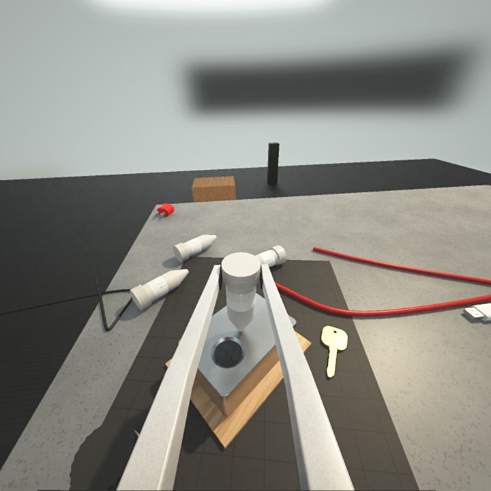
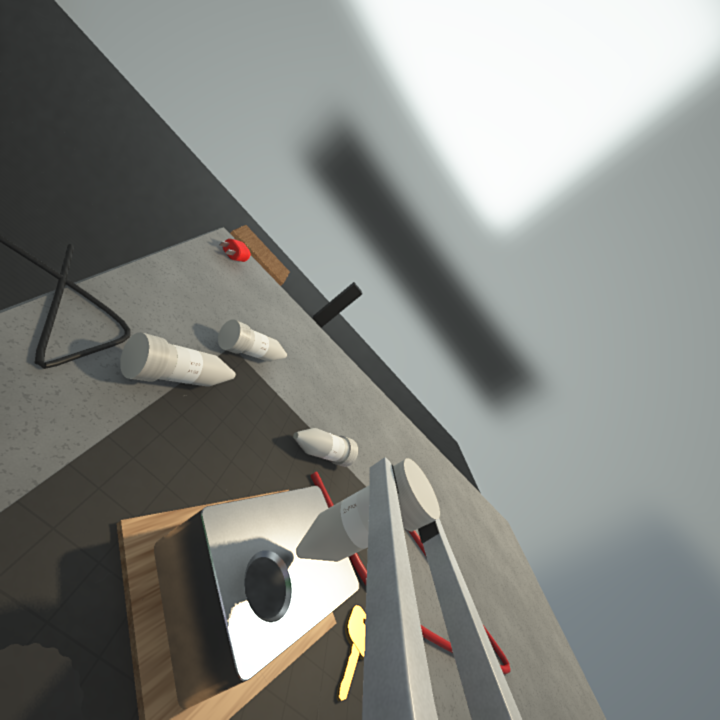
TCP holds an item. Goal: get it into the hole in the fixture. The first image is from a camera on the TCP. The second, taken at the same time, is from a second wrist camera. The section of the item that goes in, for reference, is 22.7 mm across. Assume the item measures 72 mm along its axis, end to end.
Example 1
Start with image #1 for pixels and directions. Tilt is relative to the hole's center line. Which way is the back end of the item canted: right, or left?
It's canted right.
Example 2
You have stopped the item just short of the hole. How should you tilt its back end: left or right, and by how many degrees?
Left, 2°
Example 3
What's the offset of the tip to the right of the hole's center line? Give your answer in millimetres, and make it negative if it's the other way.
12
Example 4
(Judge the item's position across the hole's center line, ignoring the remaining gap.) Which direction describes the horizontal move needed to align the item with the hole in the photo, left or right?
Left
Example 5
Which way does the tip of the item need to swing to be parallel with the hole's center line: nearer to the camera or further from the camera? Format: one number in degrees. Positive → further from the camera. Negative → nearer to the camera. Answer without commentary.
-1
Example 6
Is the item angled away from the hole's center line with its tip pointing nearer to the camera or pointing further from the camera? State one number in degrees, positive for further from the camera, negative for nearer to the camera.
1
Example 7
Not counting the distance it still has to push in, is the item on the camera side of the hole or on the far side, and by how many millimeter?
On the far side, 18 mm.
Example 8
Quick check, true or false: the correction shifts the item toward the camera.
True
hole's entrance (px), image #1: [228, 351]
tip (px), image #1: [240, 328]
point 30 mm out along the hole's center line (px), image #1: [225, 328]
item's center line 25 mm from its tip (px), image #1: [240, 309]
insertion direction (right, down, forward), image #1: [0.02, 0.84, 0.54]
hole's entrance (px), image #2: [269, 584]
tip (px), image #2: [299, 552]
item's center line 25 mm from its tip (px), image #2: [338, 531]
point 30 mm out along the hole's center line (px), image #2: [320, 555]
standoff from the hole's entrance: 3 mm
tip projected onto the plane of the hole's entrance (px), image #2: [294, 555]
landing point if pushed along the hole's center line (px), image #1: [241, 331]
